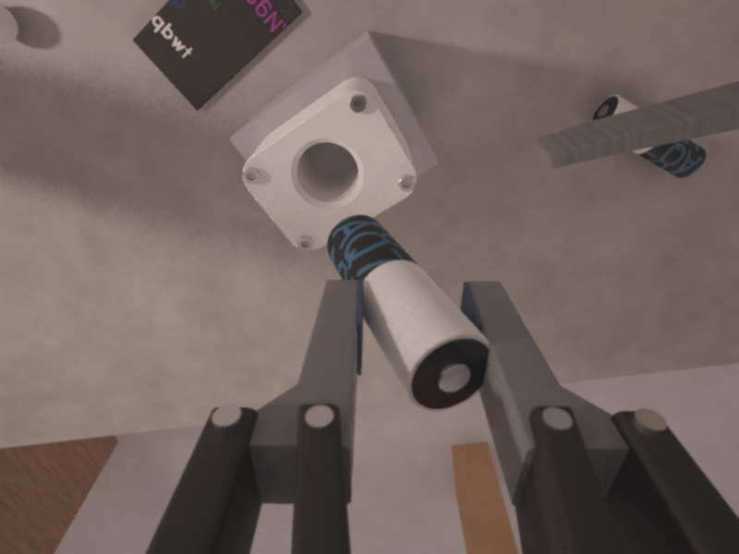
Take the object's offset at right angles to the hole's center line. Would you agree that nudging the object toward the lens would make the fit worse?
No
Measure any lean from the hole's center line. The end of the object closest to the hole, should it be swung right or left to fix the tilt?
It should be swung right.
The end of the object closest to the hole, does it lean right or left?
It leans left.
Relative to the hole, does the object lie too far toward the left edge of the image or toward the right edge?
It lies too far toward the right edge.
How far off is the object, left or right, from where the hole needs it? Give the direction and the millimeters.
13.5 mm right
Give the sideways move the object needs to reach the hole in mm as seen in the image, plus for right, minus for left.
-13.5 mm
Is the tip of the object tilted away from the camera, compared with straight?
Yes
